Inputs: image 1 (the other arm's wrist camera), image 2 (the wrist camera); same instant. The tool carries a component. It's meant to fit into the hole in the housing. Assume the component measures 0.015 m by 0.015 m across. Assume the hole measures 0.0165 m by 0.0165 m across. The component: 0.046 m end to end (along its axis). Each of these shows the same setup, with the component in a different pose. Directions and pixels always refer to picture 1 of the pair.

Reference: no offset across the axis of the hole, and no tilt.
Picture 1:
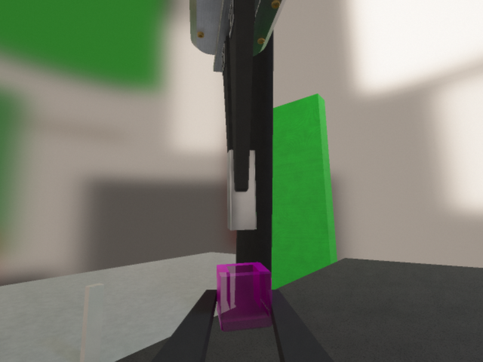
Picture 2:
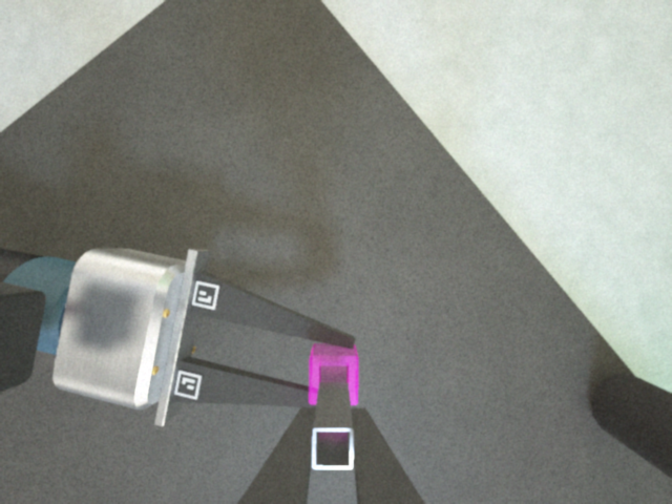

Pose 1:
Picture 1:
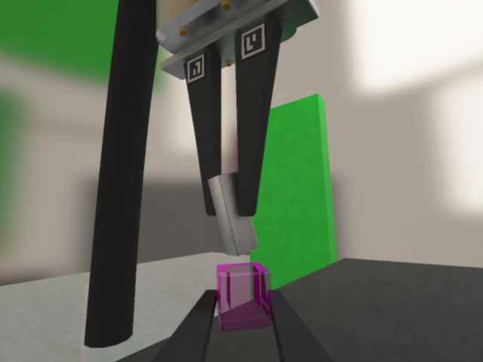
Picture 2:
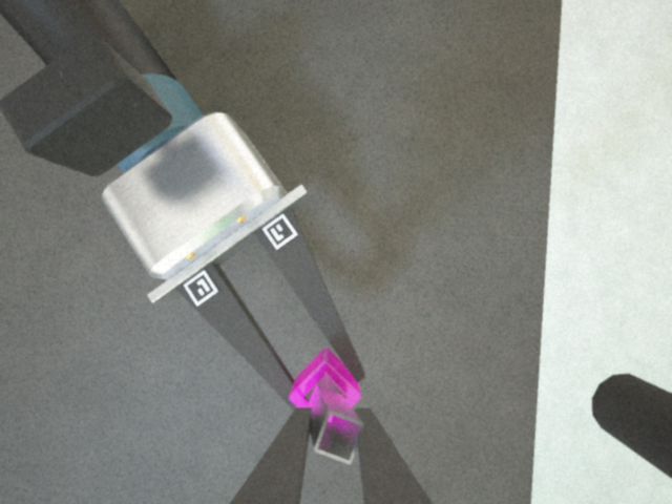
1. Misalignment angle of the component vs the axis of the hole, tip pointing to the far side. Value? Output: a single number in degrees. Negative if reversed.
2
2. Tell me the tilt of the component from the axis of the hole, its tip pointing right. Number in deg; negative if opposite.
13
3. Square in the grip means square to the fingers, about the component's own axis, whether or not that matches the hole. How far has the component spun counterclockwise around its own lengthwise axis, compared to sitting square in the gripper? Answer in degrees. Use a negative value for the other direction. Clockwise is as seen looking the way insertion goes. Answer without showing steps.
-21
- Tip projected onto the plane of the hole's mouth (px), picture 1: (242, 268)
